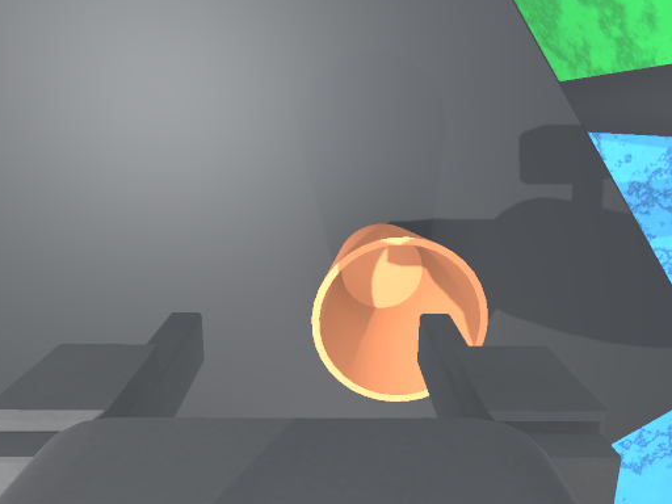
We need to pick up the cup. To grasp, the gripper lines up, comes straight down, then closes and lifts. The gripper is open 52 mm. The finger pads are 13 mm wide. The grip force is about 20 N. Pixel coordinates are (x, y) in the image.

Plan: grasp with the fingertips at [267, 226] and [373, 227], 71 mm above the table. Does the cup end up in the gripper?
No
